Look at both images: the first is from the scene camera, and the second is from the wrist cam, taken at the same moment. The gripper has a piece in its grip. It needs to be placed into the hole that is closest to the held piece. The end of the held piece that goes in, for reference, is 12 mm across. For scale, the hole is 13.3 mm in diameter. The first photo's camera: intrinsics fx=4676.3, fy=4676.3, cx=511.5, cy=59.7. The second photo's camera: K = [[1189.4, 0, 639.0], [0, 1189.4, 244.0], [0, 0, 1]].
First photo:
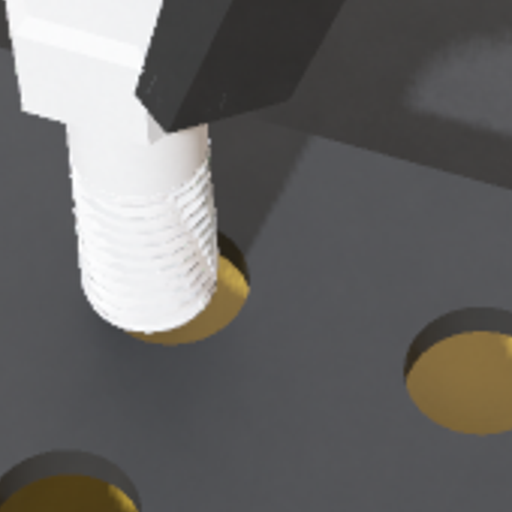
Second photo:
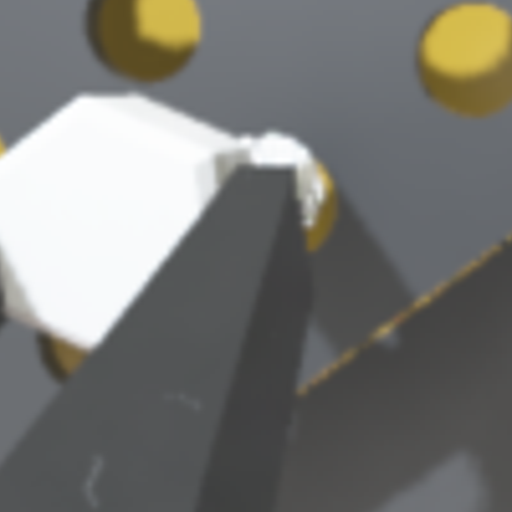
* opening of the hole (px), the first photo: (173, 281)
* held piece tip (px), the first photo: (150, 279)
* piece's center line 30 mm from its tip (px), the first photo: (131, 68)
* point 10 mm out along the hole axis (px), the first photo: (167, 214)
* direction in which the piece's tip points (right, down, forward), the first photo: [-0.01, 0.61, 0.79]
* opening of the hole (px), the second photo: (279, 203)
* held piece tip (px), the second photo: (273, 186)
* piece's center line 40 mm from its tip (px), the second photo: (124, 227)
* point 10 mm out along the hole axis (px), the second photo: (252, 212)
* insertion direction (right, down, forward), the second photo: [-0.01, -0.13, 0.99]
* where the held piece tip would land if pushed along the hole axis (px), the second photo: (278, 185)
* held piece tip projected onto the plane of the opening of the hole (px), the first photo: (152, 293)
